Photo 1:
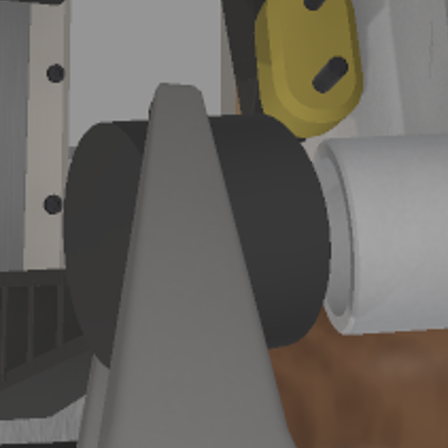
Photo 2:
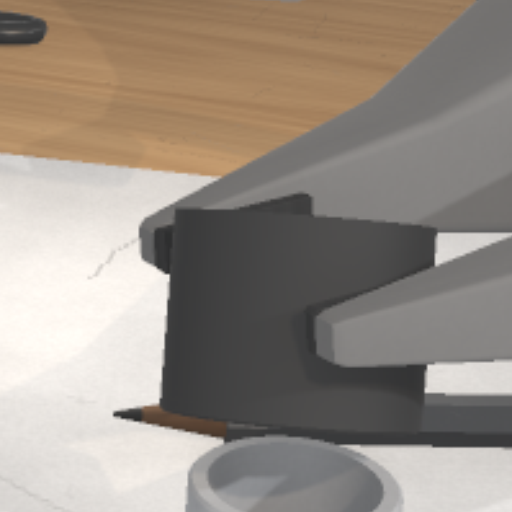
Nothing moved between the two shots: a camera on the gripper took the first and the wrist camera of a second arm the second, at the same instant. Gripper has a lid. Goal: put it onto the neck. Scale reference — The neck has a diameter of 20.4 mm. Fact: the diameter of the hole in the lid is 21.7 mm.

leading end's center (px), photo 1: (266, 226)
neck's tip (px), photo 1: (330, 234)
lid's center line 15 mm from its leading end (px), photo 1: (143, 240)
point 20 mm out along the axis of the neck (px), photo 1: (147, 244)
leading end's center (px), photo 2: (289, 420)
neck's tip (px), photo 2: (295, 482)
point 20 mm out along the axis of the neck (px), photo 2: (312, 288)
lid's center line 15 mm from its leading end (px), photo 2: (301, 260)
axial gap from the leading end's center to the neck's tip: 6.9 mm
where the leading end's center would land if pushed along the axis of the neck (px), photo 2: (283, 485)
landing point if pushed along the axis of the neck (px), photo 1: (327, 223)
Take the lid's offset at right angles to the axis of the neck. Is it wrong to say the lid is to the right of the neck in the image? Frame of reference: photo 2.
Yes
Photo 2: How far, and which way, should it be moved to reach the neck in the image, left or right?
1.1 mm right
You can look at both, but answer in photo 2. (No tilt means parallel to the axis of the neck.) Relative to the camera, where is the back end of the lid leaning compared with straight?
Away from the camera
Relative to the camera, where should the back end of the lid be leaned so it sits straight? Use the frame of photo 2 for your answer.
Toward the camera
